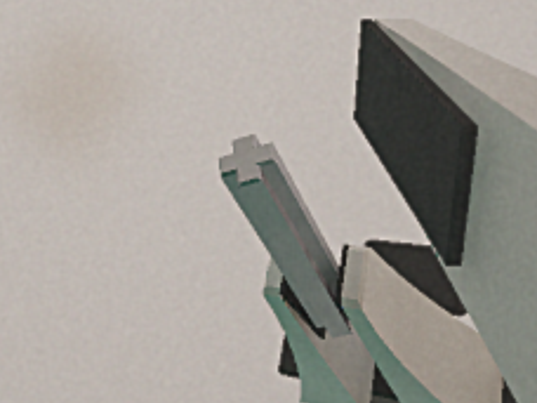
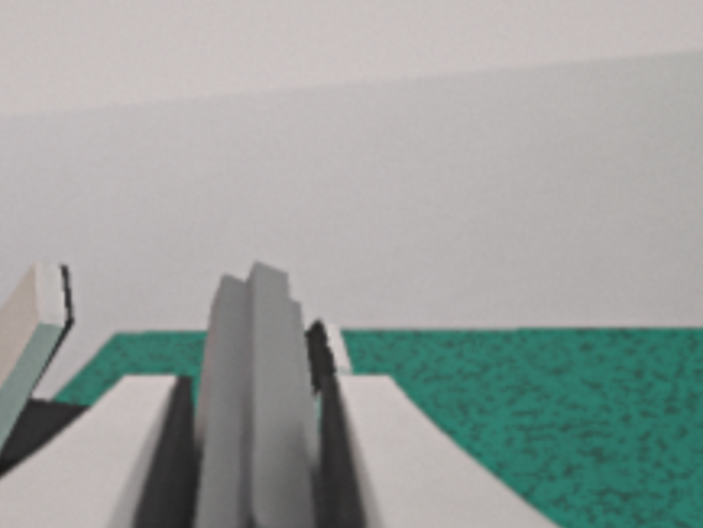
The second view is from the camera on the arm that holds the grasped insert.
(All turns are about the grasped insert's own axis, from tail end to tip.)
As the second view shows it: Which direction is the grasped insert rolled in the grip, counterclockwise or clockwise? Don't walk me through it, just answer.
clockwise
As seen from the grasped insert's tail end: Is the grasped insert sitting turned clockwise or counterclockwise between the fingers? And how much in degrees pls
clockwise, 22 degrees
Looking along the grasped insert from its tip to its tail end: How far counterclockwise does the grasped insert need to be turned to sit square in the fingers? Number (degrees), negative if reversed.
-22
